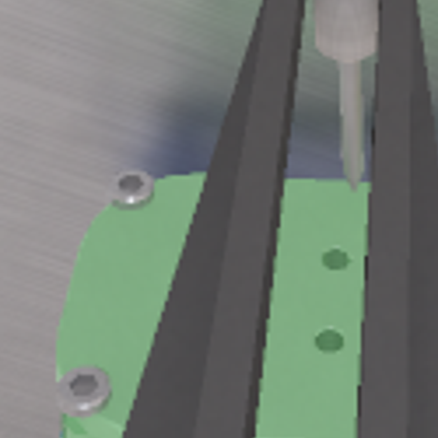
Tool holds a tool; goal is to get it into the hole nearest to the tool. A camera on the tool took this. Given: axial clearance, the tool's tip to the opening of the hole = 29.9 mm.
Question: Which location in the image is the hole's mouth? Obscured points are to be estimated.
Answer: (329, 339)
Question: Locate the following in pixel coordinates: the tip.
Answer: (354, 192)
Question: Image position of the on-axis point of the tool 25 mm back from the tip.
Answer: (348, 32)
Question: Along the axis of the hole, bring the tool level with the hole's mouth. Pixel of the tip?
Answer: (342, 359)
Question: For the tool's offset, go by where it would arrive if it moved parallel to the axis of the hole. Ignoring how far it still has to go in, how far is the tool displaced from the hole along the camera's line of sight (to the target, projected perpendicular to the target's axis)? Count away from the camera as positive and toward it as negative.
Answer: -3 mm
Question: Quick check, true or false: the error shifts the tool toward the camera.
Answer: True
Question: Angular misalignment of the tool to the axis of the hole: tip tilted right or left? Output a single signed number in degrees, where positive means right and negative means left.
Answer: 4
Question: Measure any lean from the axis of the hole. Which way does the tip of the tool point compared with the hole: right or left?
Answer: Right
